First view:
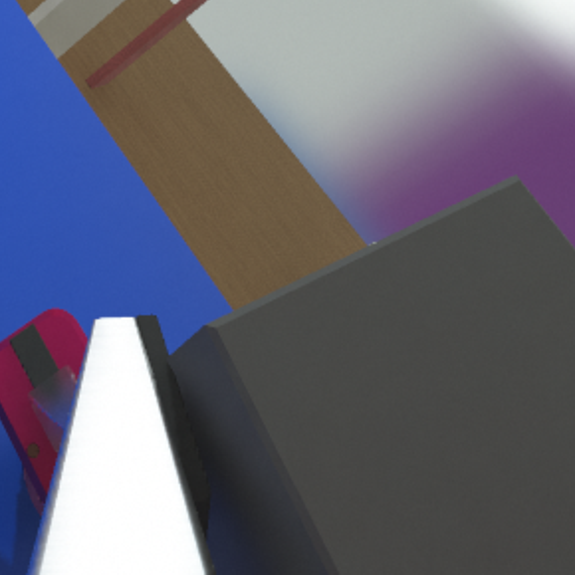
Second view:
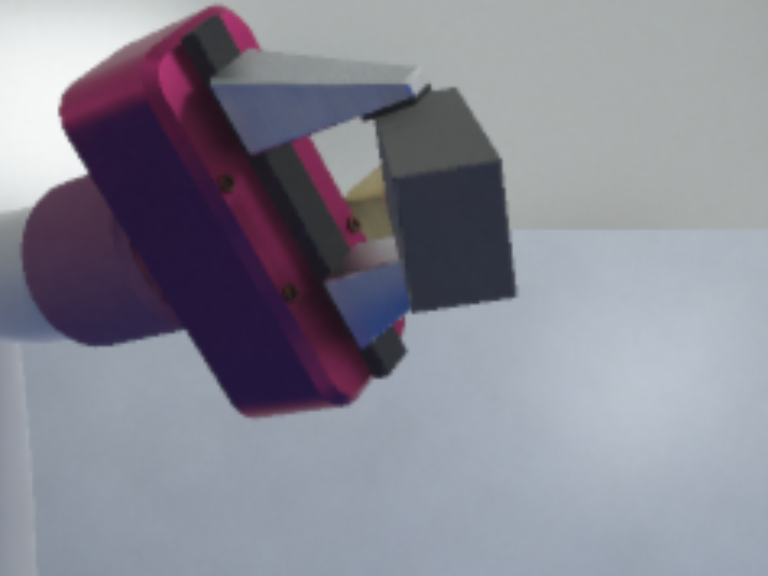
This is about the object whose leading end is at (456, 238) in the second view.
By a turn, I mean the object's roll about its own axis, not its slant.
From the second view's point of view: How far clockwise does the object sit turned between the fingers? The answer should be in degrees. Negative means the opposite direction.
19
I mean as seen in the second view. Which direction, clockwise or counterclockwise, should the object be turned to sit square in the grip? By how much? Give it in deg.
Counterclockwise, 19 deg
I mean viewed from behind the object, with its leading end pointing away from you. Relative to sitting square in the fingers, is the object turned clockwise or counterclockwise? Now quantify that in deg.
Counterclockwise, 19 deg
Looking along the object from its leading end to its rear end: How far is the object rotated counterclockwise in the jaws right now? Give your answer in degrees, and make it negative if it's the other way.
-19
